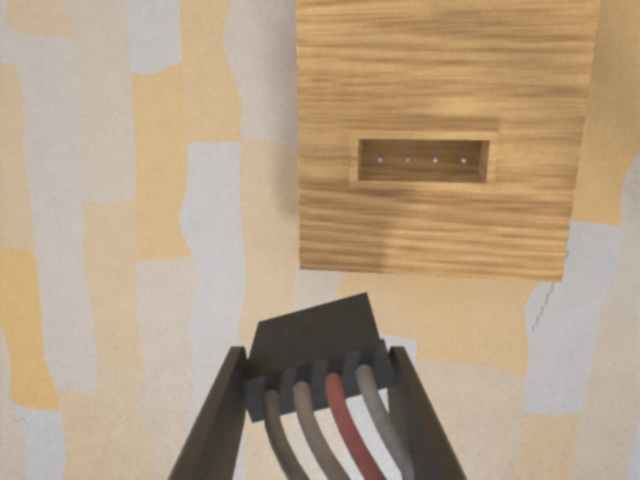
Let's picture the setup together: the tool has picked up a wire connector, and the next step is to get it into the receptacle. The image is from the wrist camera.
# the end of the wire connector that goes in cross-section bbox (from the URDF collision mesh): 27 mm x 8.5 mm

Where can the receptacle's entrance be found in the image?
(421, 161)
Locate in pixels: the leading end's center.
(317, 322)
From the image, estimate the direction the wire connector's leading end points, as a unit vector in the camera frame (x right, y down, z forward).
[0.00, -0.26, 0.97]
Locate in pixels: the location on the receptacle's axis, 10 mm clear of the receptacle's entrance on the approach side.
(424, 166)
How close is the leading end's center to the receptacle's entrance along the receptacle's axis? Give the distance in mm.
Can't tell exactly when looking along the axis: about 0 to 12 mm. A look from the side would settle it.
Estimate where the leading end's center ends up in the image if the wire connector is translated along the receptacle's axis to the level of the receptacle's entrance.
(318, 318)
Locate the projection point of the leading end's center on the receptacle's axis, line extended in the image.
(422, 162)
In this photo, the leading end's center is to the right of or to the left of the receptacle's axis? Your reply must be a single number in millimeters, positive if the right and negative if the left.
-14.9
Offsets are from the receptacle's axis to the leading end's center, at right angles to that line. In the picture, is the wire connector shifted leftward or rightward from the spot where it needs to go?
It's shifted leftward.
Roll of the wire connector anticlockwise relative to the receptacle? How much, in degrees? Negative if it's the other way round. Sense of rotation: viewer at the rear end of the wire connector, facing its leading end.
17
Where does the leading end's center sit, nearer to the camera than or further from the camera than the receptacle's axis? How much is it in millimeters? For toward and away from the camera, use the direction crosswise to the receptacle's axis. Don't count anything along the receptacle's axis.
42.2 mm further
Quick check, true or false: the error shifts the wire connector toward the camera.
False
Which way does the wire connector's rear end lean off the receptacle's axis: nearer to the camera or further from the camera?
Nearer
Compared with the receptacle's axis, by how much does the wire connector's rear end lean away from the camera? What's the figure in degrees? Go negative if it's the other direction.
-2
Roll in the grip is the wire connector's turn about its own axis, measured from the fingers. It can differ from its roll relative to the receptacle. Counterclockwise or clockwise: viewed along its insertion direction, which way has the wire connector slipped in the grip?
It has slipped counterclockwise in the grip.
